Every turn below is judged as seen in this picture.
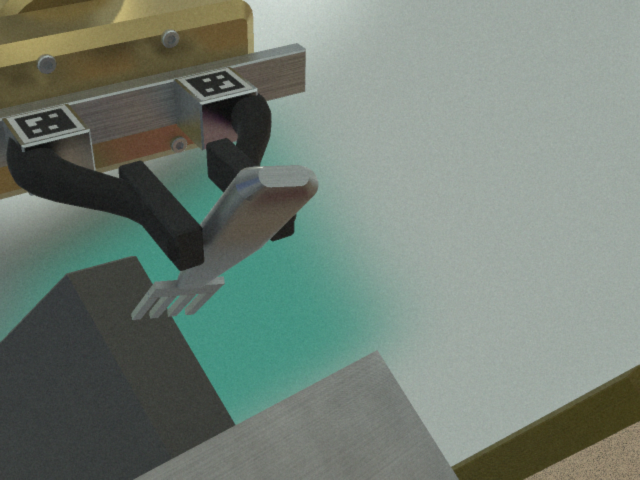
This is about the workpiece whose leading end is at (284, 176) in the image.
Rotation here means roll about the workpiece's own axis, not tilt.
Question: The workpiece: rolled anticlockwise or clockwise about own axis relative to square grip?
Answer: clockwise
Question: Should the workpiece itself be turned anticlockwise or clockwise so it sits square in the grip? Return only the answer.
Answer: anticlockwise
